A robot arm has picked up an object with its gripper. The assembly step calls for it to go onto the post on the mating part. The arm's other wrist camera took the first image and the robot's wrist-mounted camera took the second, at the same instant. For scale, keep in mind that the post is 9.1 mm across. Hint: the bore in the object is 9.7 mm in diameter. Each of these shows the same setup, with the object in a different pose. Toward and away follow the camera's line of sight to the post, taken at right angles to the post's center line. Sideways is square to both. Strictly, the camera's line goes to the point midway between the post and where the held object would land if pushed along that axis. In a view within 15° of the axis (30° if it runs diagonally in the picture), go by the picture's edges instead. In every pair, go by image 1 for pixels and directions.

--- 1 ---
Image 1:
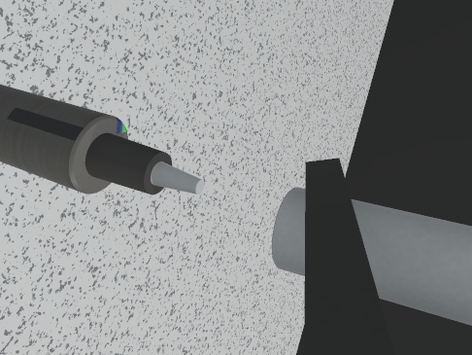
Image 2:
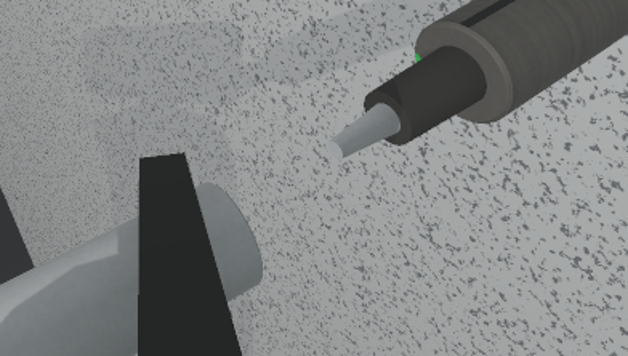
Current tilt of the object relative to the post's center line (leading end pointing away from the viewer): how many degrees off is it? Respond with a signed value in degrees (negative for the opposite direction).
-2

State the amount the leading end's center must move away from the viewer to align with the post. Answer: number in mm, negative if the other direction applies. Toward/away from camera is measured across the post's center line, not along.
+1.3

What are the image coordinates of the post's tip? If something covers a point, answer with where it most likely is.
(200, 187)

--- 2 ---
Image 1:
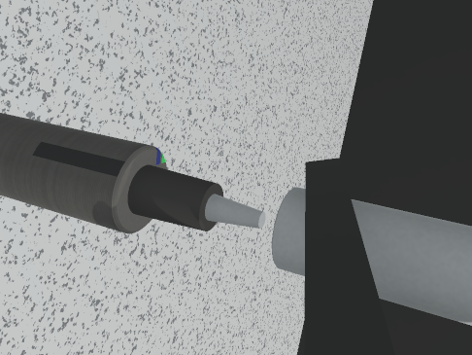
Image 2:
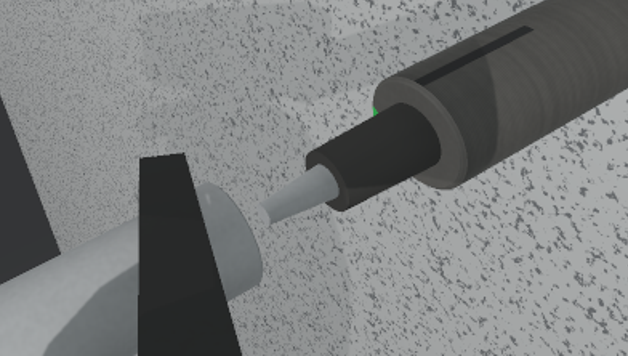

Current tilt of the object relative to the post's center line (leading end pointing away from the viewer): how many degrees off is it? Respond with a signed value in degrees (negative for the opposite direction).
0

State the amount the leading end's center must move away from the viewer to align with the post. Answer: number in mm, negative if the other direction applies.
0.0

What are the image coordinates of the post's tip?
(262, 220)

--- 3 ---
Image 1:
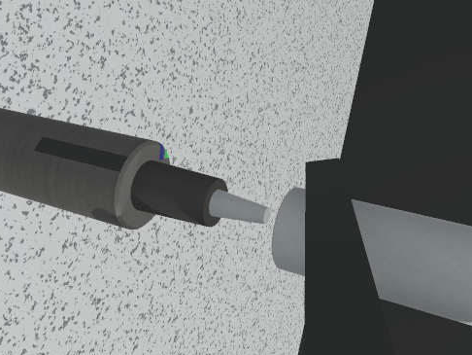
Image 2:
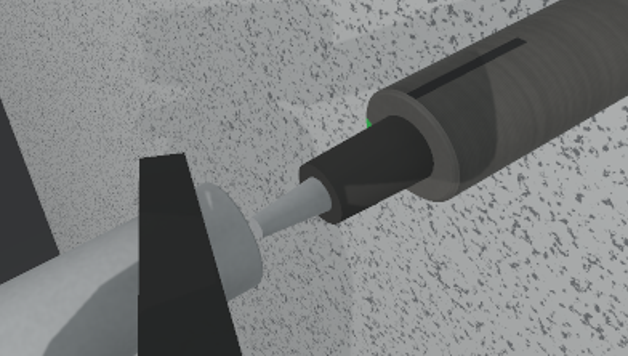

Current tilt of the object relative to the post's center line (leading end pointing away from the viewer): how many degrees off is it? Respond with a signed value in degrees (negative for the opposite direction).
0

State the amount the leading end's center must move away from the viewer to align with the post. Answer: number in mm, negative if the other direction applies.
-1.2

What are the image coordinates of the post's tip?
(267, 215)

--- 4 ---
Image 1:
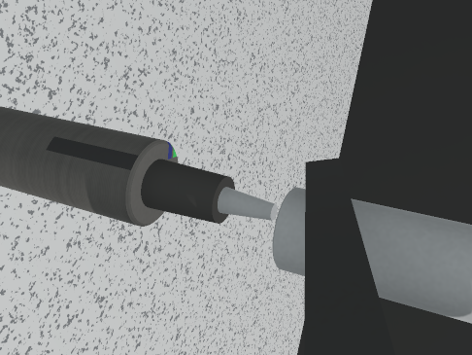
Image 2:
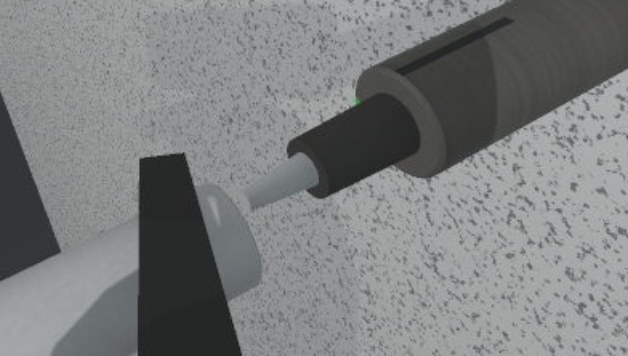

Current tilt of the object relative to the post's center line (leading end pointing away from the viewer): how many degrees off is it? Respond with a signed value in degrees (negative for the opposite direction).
0

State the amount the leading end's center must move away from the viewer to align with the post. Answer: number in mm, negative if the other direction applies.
+2.1

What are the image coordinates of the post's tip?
(273, 212)
